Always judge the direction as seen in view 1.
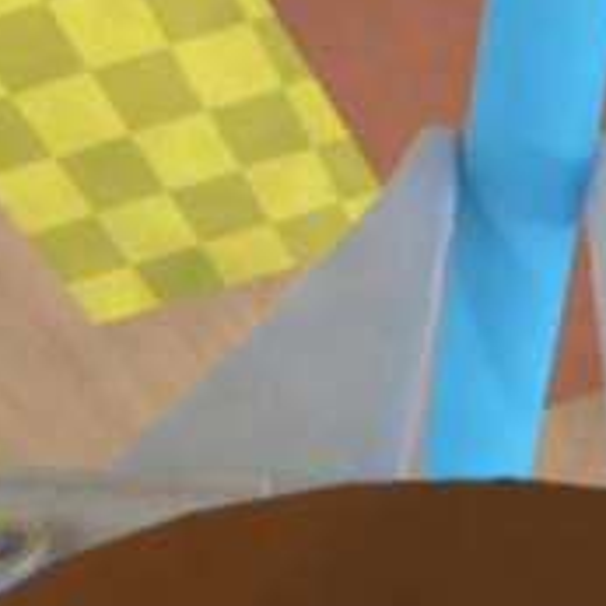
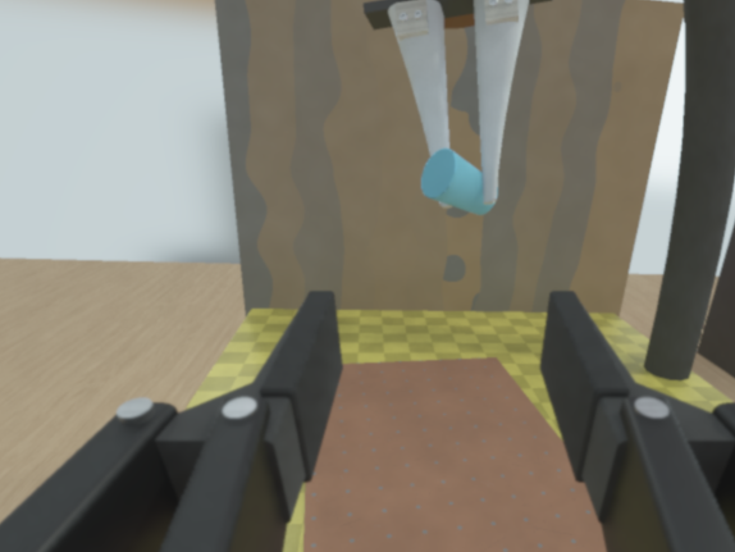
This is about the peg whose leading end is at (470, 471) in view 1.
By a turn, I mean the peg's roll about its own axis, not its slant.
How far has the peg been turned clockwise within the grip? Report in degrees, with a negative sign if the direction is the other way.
-31
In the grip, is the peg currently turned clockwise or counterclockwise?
counterclockwise
